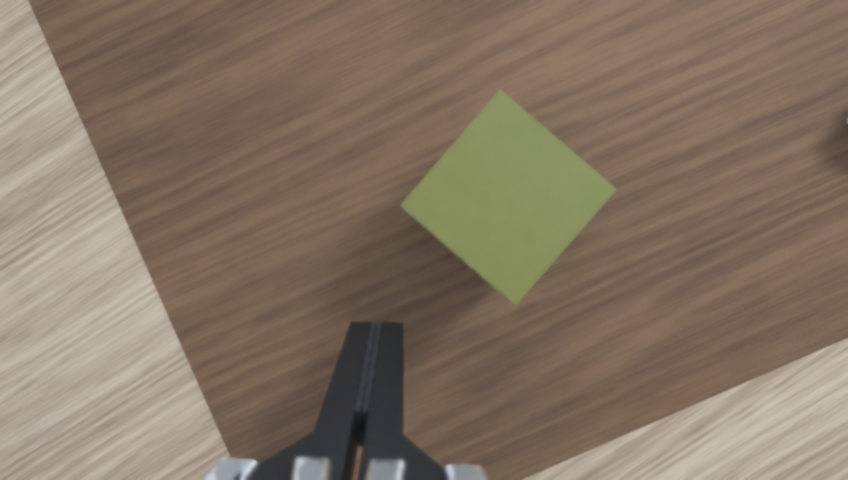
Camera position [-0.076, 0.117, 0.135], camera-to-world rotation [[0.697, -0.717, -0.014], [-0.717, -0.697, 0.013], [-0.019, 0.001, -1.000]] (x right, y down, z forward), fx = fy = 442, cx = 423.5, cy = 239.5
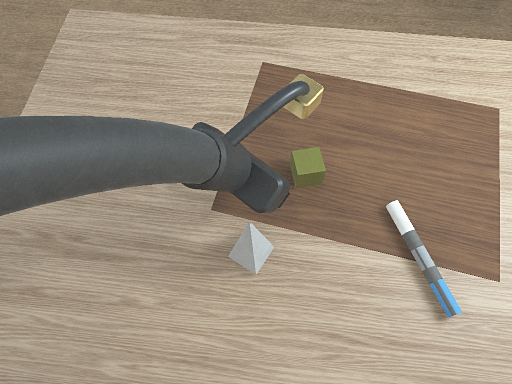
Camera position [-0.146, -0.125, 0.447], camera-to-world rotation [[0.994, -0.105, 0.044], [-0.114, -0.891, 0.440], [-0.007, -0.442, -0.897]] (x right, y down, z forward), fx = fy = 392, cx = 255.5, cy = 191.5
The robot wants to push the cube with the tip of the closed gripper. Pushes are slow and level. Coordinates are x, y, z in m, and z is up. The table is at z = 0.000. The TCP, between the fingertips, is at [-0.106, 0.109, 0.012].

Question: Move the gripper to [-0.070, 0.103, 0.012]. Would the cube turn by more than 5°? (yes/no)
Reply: yes

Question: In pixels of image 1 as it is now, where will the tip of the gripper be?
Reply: [482, 261]
